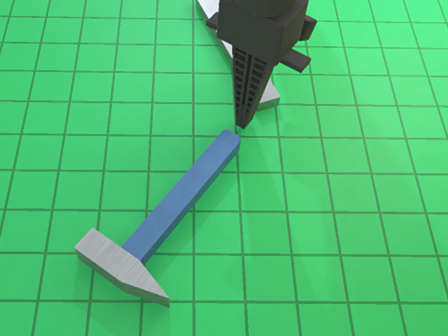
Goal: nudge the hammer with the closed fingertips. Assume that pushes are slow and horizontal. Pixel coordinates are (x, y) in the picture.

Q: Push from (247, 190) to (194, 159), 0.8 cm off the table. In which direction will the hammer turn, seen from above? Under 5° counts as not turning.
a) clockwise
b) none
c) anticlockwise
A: c
